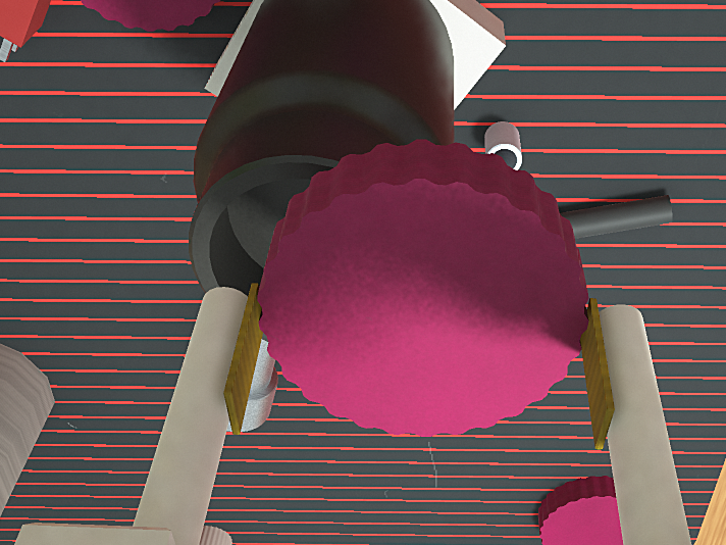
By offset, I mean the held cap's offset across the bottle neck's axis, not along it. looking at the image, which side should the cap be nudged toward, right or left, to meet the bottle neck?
left
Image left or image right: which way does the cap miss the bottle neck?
Image right
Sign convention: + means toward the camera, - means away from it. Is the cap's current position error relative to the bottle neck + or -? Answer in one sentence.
The error is +.
